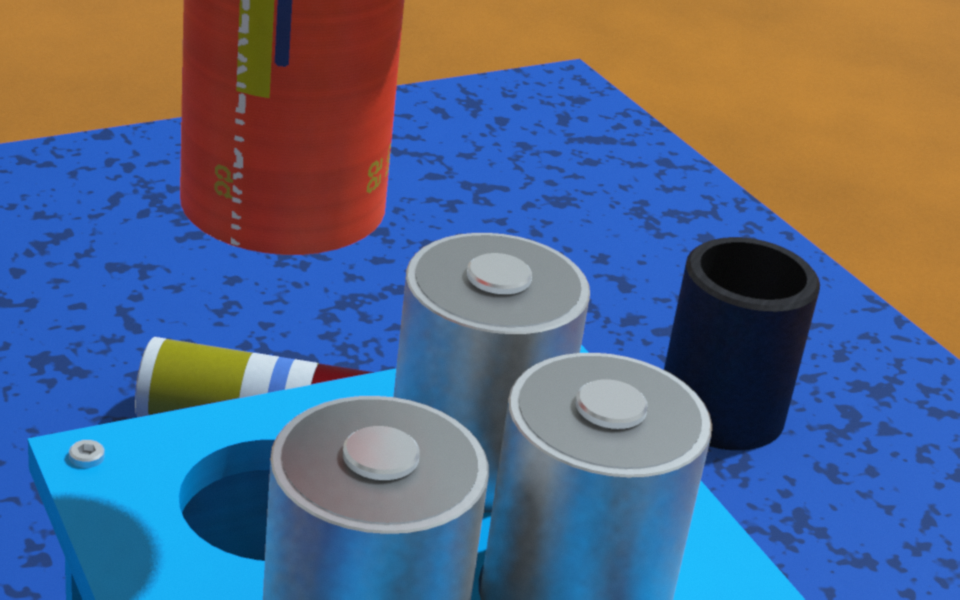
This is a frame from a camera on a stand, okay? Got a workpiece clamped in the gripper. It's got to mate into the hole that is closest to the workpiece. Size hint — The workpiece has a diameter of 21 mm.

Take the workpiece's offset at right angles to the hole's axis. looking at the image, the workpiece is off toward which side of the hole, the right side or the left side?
the left side
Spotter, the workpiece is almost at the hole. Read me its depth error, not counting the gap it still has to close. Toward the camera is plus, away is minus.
-0.6 mm
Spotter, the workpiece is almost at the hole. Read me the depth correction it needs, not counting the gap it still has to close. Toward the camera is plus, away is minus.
+0.6 mm
